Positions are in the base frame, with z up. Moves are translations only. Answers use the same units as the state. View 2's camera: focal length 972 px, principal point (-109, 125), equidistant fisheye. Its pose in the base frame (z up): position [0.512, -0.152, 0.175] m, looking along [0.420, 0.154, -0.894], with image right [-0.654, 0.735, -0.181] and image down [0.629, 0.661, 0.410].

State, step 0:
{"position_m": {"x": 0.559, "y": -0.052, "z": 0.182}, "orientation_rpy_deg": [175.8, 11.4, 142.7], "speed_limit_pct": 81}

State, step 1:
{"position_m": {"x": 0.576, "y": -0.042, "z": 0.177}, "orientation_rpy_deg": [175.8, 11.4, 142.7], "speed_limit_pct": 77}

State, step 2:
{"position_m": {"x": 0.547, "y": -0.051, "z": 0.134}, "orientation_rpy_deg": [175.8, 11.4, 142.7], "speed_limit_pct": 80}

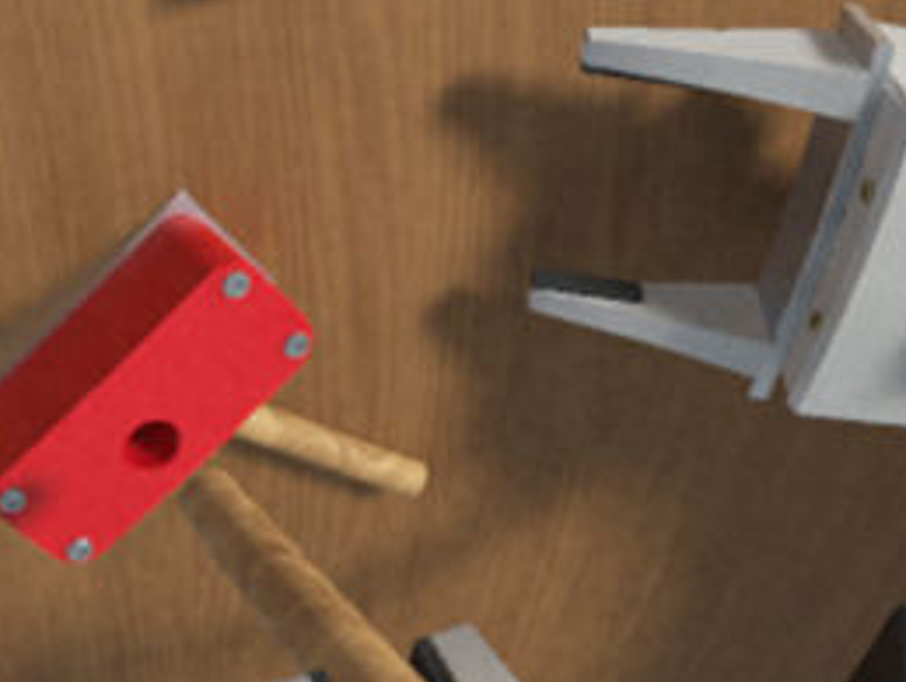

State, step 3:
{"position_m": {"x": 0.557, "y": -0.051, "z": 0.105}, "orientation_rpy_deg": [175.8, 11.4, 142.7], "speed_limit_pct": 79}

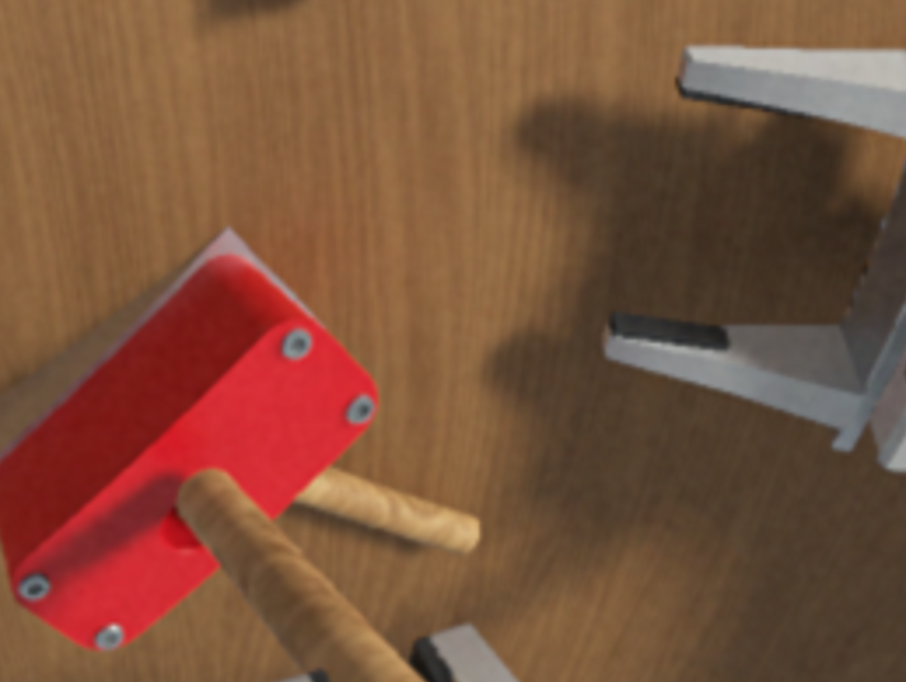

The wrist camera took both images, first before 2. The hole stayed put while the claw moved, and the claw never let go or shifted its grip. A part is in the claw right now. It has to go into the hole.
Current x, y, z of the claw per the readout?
{"x": 0.557, "y": -0.051, "z": 0.105}
